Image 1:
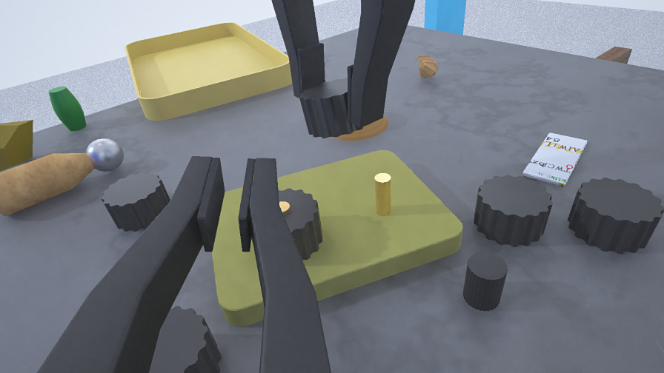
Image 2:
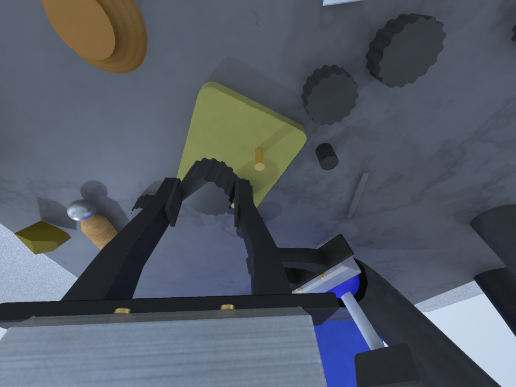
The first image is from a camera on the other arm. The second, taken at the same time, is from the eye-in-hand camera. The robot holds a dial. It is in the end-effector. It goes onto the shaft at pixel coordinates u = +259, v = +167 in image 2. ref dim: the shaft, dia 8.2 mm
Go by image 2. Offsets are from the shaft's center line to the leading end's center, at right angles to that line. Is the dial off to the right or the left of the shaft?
It's off to the left.
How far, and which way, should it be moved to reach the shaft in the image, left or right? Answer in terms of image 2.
32.9 mm right
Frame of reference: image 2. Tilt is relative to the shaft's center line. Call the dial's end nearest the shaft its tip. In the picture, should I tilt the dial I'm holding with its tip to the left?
Yes
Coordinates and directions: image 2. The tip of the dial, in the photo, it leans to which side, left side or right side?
right
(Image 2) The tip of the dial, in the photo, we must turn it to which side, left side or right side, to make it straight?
left
